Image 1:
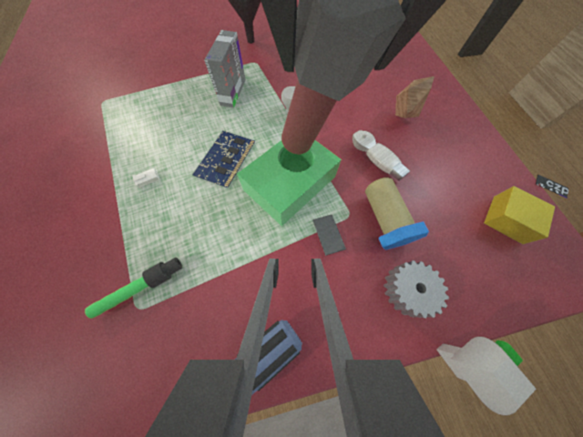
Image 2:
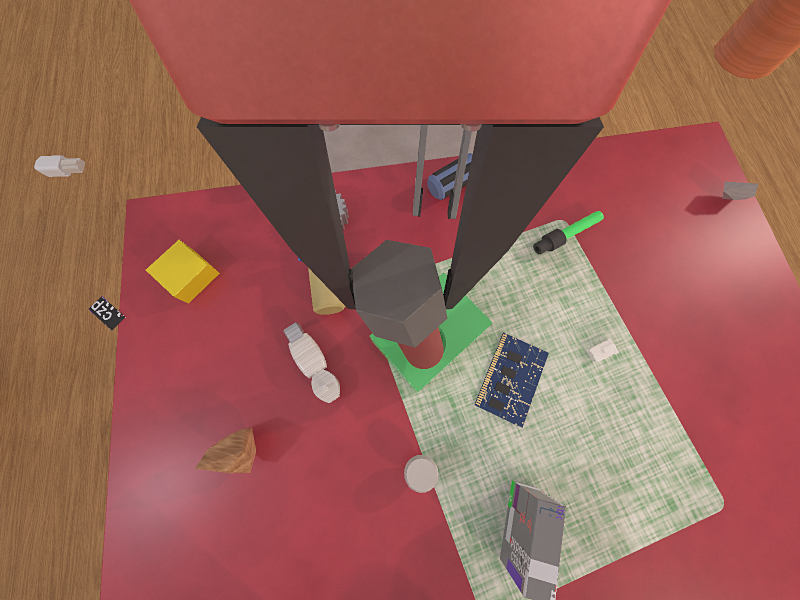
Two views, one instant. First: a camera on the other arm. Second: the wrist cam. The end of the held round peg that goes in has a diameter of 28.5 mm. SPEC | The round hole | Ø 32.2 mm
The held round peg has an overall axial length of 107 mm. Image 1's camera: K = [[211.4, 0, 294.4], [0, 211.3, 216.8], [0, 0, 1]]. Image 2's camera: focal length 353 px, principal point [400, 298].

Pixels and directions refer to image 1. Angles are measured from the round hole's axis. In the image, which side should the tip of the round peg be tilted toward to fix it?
Right
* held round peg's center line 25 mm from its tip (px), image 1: [304, 121]
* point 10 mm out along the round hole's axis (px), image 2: [424, 340]
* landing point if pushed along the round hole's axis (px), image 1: [296, 150]
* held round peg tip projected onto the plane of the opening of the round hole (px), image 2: [422, 352]
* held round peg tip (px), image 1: [296, 139]
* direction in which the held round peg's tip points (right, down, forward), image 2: [0.19, 0.44, 0.88]
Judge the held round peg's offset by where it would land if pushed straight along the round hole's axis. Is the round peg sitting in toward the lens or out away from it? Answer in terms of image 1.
out
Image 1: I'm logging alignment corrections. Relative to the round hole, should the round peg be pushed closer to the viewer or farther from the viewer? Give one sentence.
It should be pushed closer to the viewer.
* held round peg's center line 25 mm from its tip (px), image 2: [419, 338]
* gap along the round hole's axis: 0.014 m
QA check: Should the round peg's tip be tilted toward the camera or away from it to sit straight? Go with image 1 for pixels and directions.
The tip should be tilted 9.3° toward the camera.
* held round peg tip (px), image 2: [424, 350]
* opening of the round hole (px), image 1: [296, 157]
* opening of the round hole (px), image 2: [423, 342]
